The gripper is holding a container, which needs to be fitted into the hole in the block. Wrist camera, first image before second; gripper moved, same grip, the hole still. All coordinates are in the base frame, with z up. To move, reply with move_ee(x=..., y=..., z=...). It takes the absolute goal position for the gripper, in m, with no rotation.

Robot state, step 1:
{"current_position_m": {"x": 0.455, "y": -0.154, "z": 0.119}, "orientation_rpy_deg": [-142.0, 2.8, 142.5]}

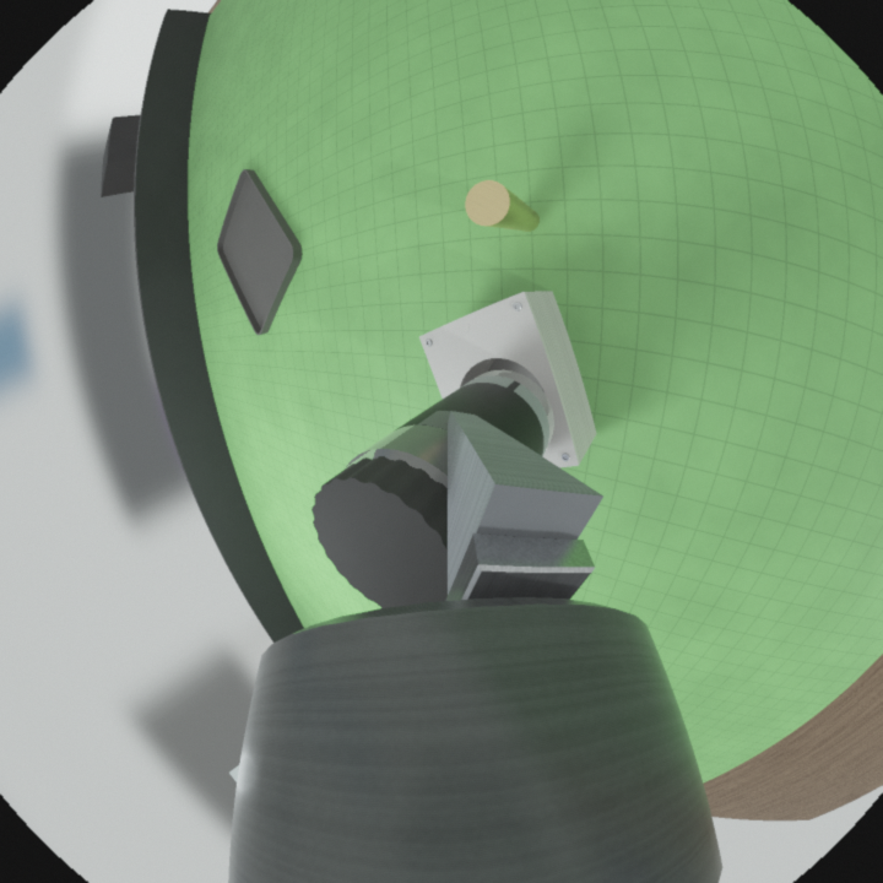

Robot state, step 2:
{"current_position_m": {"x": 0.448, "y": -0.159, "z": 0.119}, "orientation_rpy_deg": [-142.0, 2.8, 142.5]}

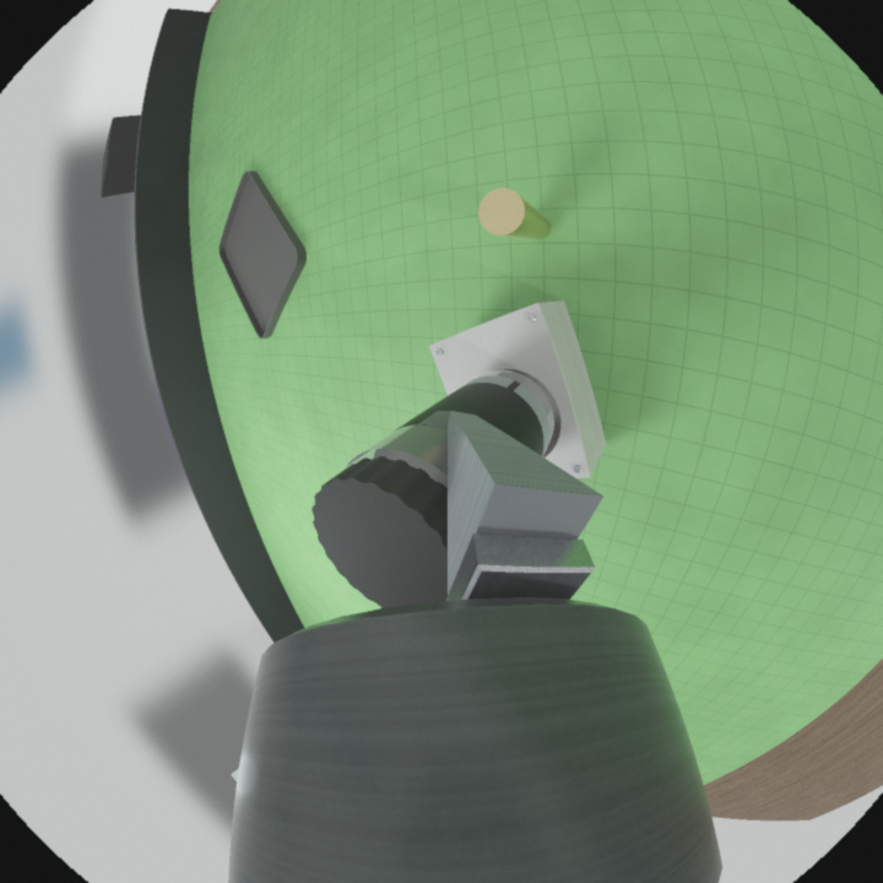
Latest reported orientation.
[-142.0, 2.8, 142.5]
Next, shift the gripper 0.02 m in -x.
move_ee(x=0.428, y=-0.159, z=0.119)
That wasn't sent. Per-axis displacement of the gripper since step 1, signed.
{"x": -0.007, "y": -0.005, "z": 0.000}
